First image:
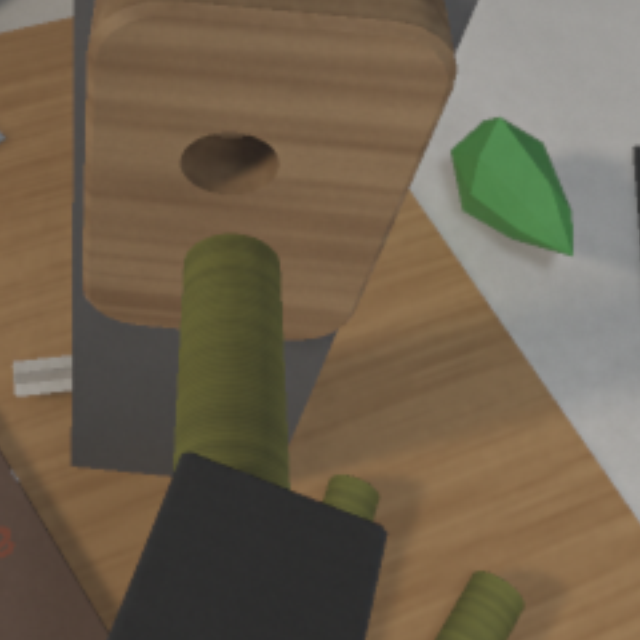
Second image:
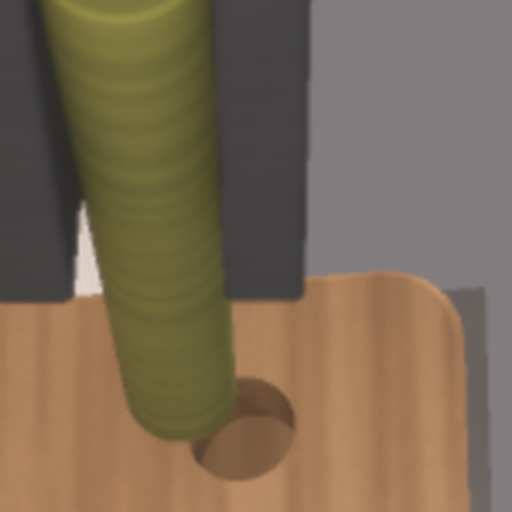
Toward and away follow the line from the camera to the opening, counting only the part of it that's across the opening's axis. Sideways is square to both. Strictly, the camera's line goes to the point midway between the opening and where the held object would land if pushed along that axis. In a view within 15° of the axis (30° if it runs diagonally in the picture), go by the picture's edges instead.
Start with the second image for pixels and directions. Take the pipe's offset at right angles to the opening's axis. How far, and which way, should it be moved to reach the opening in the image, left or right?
5 mm right
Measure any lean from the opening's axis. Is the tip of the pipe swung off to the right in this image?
No.
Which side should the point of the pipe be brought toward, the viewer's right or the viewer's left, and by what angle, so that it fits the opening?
The viewer's right, 7.4°
